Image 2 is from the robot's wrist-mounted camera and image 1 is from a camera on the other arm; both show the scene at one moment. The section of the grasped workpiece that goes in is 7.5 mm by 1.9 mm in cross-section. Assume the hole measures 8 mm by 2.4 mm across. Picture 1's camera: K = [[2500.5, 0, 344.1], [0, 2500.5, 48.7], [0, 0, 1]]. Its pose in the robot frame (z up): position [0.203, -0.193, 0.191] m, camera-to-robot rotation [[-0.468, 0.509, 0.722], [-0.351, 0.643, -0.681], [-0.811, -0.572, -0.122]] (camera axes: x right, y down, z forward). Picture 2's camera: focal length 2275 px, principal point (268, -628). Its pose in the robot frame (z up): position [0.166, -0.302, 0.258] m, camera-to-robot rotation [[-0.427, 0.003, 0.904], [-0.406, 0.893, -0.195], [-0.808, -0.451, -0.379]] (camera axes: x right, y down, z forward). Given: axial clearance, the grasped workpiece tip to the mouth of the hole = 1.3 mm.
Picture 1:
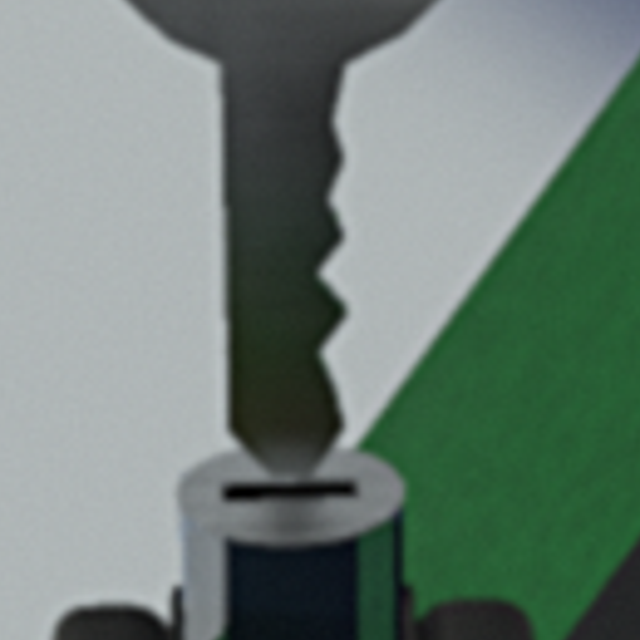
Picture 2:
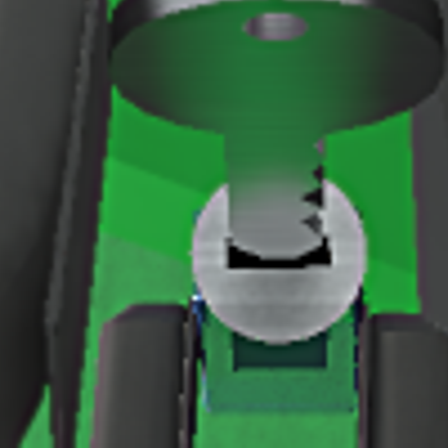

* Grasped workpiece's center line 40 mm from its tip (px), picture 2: (276, 21)
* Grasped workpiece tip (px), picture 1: (291, 470)
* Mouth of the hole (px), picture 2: (278, 252)

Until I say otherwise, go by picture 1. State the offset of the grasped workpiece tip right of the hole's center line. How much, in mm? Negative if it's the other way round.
0.1
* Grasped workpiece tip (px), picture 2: (280, 245)
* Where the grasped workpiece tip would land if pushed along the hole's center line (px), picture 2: (280, 251)
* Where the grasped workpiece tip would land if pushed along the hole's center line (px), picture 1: (292, 490)
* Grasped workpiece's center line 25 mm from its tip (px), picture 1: (286, 63)
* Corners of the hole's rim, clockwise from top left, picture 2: (227, 236), (330, 235), (330, 267), (226, 268)
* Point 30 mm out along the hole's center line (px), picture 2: (276, 93)
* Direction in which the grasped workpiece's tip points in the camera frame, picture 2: [0.01, 0.65, 0.76]
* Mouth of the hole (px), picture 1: (290, 491)
